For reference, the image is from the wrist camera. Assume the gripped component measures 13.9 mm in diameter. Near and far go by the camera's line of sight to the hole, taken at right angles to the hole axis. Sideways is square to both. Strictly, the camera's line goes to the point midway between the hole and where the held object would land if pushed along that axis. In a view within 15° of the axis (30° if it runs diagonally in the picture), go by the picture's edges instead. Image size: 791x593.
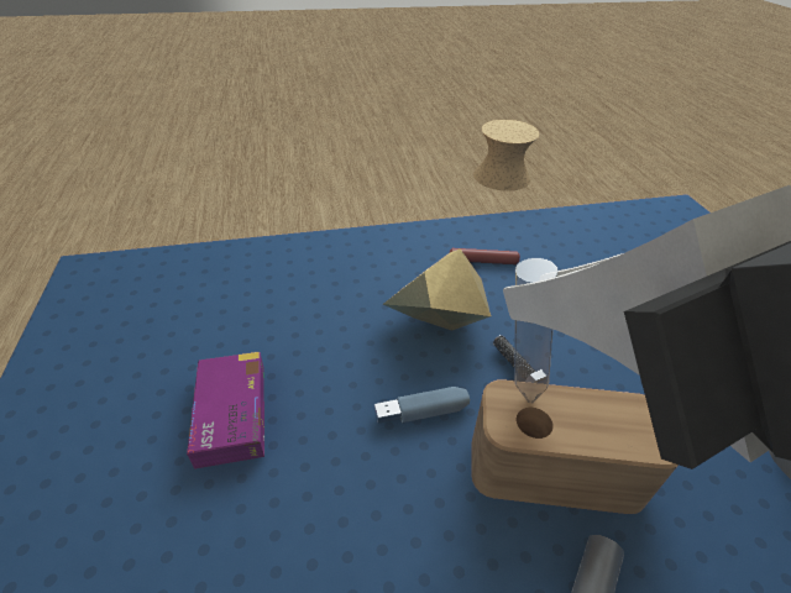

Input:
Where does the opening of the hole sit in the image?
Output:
[534, 422]
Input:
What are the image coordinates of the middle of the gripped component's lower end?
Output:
[530, 400]
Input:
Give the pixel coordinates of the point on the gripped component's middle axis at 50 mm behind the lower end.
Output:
[534, 314]
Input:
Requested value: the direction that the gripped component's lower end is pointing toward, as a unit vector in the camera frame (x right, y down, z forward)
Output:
[0.15, 0.76, 0.63]
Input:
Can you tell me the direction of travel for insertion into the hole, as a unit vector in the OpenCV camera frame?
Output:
[-0.02, 0.74, 0.67]
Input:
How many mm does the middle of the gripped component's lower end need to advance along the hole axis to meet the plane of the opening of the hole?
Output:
0.5 mm
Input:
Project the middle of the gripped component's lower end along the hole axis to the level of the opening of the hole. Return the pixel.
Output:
[530, 400]
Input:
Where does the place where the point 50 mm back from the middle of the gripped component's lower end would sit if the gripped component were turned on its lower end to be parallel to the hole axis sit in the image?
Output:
[559, 317]
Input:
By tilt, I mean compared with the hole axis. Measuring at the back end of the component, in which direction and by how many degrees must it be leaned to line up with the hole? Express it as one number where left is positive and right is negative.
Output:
-10°
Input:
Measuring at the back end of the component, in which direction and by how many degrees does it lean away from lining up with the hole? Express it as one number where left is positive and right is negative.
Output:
+10°
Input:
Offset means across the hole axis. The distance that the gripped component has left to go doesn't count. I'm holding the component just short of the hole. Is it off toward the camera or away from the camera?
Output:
It's off away from the camera.
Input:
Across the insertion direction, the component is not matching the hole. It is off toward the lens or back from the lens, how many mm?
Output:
Back from the lens, 9.9 mm.
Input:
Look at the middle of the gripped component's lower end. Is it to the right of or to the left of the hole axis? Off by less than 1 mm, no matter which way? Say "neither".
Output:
left
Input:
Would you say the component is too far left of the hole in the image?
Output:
Yes
